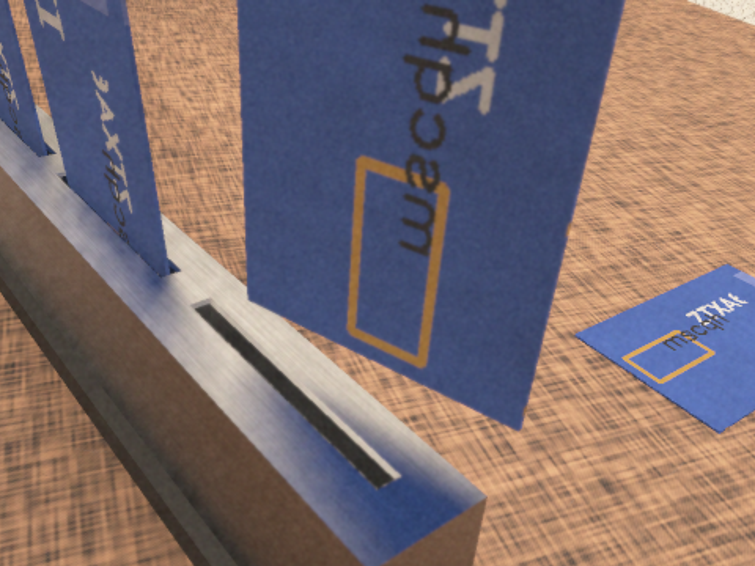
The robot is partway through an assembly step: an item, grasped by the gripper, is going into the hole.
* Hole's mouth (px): (281, 379)
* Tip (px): (370, 358)
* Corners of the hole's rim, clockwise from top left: (194, 305), (209, 300), (394, 475), (377, 485)
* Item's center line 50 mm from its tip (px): (398, 12)
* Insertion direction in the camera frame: [-0.06, 0.77, 0.63]
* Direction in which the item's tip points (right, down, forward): [-0.09, 0.81, 0.57]
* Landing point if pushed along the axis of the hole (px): (369, 394)
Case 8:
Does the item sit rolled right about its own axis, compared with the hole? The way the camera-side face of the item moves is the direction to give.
Yes
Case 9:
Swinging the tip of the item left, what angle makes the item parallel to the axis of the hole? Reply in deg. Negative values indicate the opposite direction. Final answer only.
-2
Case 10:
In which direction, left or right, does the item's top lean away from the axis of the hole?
Right
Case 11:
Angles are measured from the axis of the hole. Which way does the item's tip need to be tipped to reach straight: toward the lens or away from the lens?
Away from the lens, by 4°.
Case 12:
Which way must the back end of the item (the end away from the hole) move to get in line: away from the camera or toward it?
Toward it
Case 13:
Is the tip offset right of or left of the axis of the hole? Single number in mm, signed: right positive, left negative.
14.5
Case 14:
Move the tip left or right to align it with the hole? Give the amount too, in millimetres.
Left, 14.5 mm
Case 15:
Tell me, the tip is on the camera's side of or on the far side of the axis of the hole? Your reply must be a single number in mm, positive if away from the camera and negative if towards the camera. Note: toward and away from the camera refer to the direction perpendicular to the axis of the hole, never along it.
-3.9
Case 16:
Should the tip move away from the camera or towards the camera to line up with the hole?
Away
